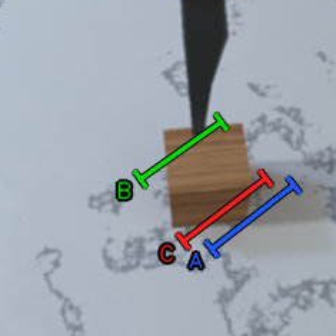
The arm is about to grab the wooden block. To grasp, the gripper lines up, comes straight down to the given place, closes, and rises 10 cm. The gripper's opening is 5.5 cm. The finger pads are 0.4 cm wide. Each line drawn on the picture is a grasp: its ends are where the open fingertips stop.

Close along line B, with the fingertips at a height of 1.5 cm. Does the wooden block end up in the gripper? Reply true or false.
false
